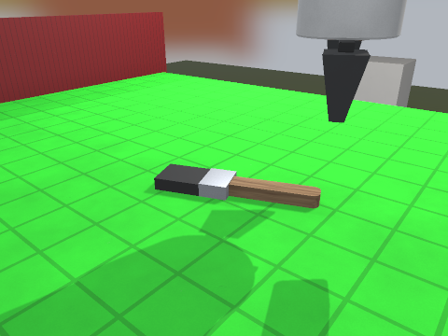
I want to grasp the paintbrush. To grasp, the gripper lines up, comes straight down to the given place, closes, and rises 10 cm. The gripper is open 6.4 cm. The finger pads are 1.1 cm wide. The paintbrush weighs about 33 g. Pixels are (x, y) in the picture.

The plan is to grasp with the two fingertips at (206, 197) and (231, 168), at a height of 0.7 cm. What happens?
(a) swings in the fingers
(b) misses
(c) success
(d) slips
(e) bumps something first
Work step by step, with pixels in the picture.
Way in: clear.
The fingers overlap it by 0.6 cm from their tips.
Width at the pads: 3.5 cm
Once gripped, the pads press on it head-on.
Weight: about 33 g
Center of mass: (226, 184), 0.8 cm horizontally from the middle of where it's gripped
The pads can hold that.
Answer: c
